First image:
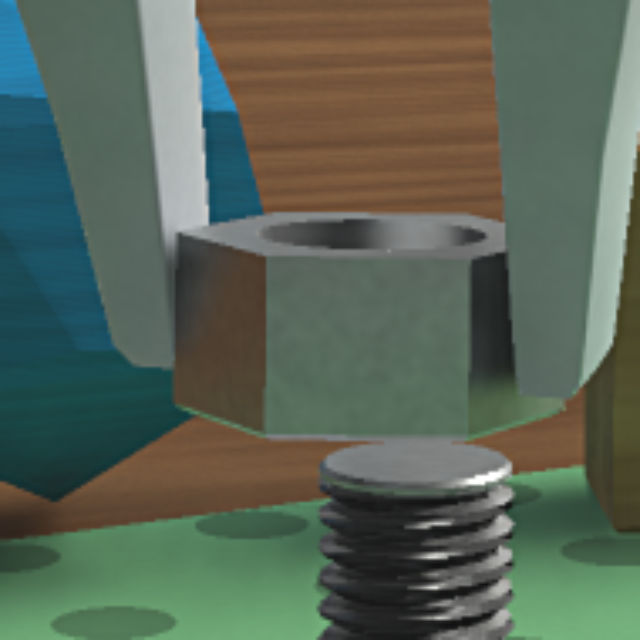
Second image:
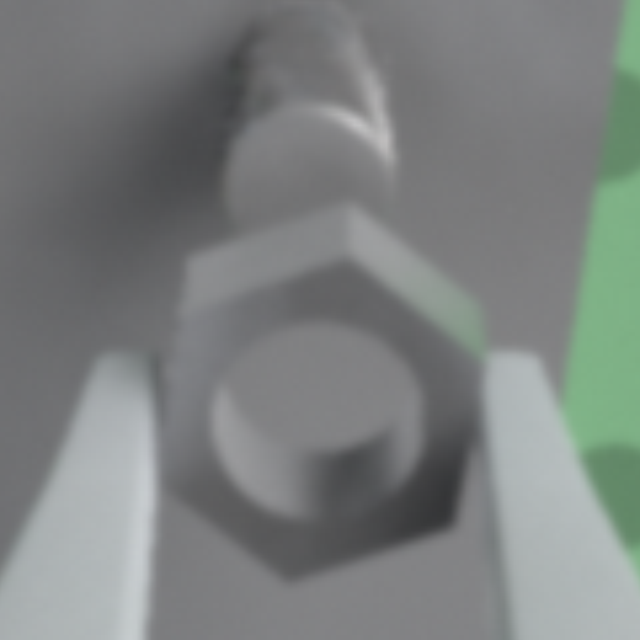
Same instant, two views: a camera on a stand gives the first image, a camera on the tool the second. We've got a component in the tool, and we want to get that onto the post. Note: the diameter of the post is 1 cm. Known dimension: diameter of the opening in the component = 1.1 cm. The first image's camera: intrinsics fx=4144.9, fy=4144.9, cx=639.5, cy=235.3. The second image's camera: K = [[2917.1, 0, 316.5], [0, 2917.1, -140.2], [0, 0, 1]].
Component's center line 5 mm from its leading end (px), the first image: (370, 307)
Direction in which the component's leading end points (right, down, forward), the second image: [0.00, -0.23, 0.97]
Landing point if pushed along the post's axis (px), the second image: (319, 324)
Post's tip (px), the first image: (415, 461)
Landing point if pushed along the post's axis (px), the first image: (369, 499)
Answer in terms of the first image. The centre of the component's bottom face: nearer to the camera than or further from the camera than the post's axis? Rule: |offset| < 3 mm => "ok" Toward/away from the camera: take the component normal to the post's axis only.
Nearer
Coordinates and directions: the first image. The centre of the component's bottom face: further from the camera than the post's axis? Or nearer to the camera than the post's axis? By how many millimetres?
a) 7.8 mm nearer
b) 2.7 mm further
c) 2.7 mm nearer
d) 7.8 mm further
a
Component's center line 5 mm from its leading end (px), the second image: (319, 395)
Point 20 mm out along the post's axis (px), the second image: (306, 346)
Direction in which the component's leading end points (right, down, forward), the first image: [-0.02, 0.99, 0.13]
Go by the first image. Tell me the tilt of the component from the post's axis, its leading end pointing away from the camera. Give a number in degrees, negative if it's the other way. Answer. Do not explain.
-2.7
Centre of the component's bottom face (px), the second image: (319, 357)
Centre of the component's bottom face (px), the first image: (369, 411)
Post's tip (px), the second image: (307, 189)
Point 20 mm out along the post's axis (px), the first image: (415, 61)
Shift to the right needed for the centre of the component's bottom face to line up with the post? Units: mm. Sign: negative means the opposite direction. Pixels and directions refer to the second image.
-0.7
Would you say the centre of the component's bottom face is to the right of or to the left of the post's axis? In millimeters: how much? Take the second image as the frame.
Right, 0.7 mm
